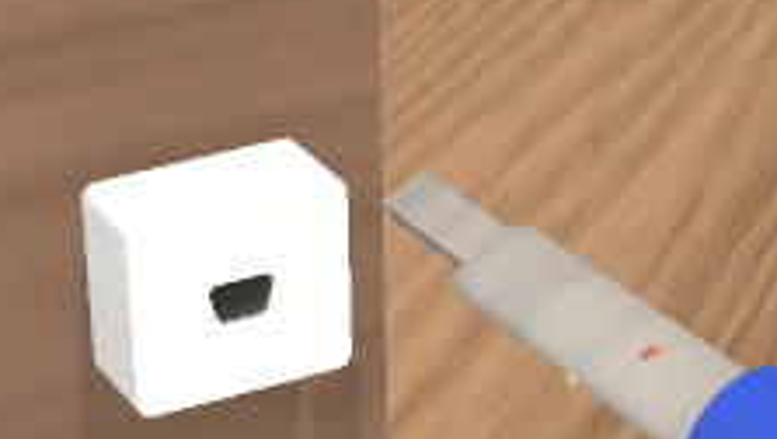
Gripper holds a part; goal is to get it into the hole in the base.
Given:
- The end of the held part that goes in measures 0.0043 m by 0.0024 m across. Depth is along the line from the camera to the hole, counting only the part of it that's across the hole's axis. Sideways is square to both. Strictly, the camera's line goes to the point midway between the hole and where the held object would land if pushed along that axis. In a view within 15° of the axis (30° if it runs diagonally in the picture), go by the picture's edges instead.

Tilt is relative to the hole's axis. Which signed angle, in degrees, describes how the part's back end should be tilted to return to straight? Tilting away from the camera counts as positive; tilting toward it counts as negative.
-10.2°

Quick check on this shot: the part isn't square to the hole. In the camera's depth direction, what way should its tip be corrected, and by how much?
Away from the camera, 10.2°

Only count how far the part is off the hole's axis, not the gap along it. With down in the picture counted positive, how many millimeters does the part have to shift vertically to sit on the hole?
13.5 mm

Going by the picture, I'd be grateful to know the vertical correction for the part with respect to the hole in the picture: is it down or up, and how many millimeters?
Down, 13.5 mm

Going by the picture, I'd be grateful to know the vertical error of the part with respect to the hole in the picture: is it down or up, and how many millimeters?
Up, 13.5 mm

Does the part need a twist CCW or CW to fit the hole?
It needs a 19.4° twist CW.

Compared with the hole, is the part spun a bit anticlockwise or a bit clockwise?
anticlockwise

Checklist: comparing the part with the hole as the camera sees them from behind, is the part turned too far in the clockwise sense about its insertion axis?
No

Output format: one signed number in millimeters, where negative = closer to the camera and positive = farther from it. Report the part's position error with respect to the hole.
4.6
